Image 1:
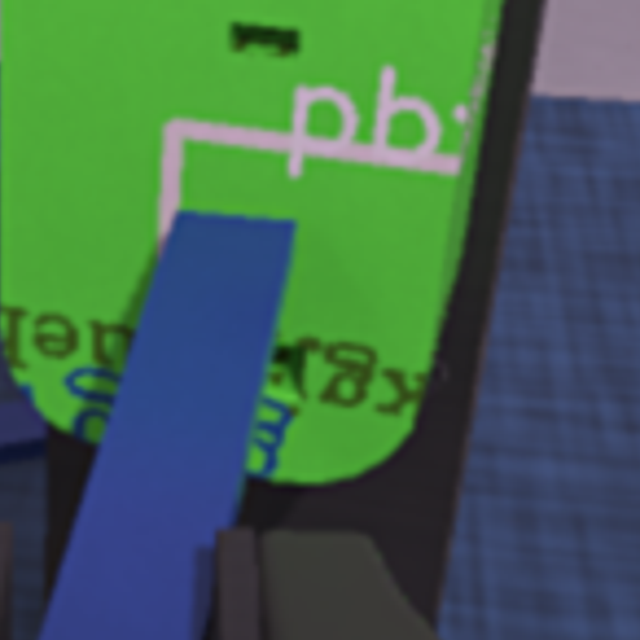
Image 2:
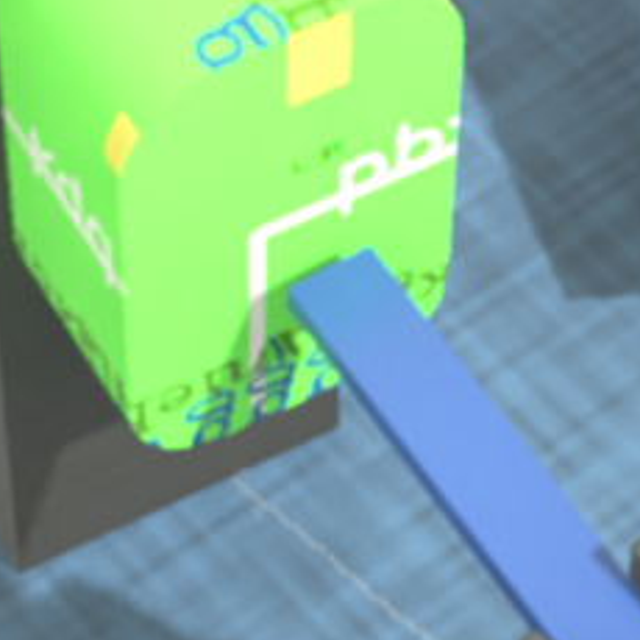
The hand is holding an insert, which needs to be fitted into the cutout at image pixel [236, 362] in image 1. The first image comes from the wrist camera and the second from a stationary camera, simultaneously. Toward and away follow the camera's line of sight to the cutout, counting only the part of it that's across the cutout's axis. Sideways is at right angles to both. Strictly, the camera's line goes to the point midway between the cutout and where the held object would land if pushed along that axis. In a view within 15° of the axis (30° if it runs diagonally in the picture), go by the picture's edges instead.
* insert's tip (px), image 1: (235, 233)
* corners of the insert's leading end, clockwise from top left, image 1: (175, 209), (297, 220), (294, 257), (174, 245)
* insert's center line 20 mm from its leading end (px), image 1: (189, 400)
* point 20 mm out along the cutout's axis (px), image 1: (175, 506)
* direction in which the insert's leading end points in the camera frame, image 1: [0.24, -0.64, 0.72]
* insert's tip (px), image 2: (328, 275)
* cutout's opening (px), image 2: (314, 332)
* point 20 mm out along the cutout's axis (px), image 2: (424, 491)
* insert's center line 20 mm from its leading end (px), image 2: (456, 442)
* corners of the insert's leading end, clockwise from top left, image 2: (287, 289), (370, 244), (367, 262), (286, 307)
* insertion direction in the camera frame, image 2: [-0.45, -0.68, 0.58]
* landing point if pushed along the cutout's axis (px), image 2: (311, 252)
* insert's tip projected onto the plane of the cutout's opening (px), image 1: (243, 215)
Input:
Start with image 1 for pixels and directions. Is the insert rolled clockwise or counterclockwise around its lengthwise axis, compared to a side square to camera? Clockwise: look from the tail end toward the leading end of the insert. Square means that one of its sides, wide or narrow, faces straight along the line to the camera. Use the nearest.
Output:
counterclockwise
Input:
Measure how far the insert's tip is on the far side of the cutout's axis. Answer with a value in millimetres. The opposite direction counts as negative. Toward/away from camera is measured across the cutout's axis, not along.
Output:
-12.0
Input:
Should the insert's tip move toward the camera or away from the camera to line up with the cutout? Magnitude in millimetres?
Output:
12.0 mm away
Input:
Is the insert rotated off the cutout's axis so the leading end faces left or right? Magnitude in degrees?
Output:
5.8 deg left
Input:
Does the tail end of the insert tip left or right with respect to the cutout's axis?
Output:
right
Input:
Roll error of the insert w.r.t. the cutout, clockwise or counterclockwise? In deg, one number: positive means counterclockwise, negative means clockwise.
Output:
1.1
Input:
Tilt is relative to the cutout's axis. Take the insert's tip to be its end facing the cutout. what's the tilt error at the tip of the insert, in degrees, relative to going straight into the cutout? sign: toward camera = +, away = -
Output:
+4.3°
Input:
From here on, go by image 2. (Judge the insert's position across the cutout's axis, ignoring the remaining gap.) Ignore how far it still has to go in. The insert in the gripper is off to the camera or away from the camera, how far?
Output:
To the camera, 12.1 mm.
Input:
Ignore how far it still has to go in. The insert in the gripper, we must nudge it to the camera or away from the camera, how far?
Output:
Away from the camera, 12.1 mm.
